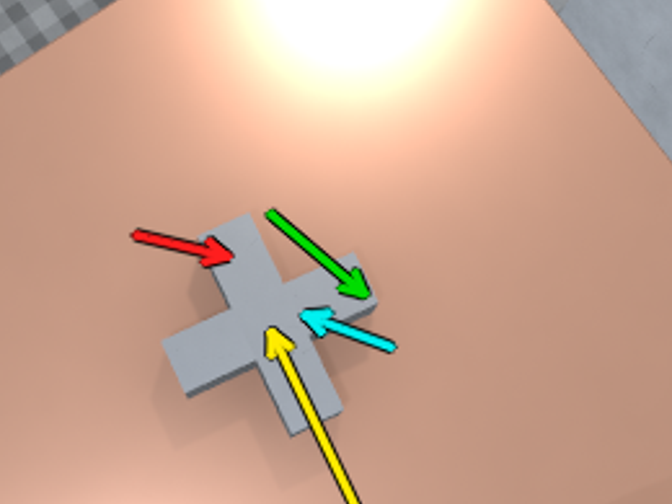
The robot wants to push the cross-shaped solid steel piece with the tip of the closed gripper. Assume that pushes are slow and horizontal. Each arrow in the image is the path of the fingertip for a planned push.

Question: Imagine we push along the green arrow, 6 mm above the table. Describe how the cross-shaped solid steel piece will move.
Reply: It slides, and turns clockwise by about 25° (seen from above).
